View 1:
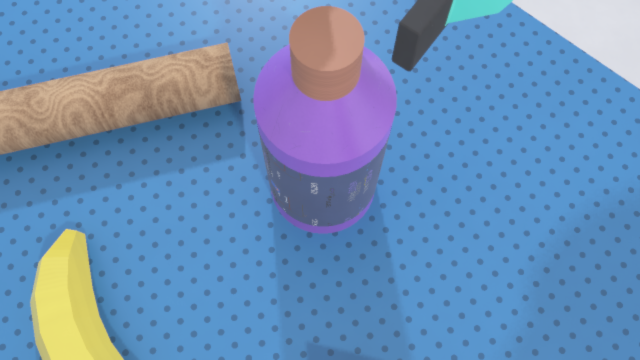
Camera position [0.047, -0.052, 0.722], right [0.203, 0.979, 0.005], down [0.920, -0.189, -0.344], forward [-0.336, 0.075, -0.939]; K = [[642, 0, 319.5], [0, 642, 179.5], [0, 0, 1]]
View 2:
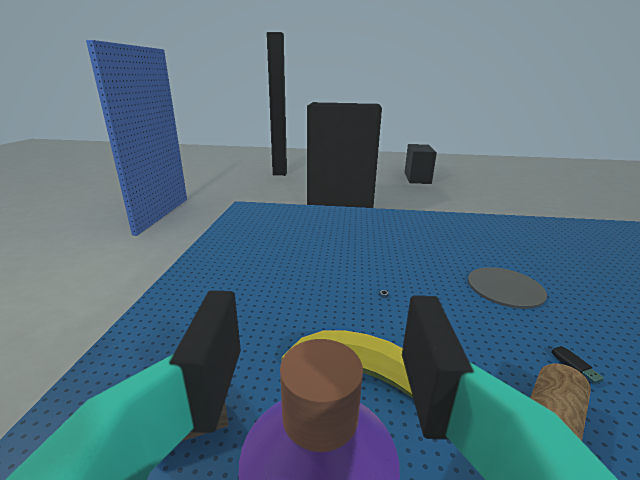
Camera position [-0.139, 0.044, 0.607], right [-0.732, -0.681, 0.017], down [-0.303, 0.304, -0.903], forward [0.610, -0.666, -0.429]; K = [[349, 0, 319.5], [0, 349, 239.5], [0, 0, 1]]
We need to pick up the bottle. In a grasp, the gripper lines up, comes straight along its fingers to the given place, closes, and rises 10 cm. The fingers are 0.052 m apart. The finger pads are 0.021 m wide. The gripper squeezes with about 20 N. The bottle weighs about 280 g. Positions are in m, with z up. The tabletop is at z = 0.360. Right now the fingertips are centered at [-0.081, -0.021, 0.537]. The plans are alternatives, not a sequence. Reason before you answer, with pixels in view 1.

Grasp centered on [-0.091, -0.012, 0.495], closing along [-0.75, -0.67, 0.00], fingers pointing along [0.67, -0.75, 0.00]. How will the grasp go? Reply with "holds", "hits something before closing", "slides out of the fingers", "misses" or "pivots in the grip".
Open fingertips: [294, 9] and [397, 74]
Their height above the table: 0.135 m
Way in: clear.
The fingers overlap it by 0.005 m from their tips.
They meet a corner or a slope.
That's too steep for friction to hold.
Answer: slides out of the fingers

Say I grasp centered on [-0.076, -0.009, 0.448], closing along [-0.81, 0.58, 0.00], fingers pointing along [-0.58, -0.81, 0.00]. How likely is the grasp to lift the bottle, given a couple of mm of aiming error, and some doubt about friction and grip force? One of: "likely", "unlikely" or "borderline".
Open fingertips: [332, 170] and [375, 78]
Their height above the table: 0.088 m
Way in: a finger hits the bottle at [348, 169].
Answer: unlikely
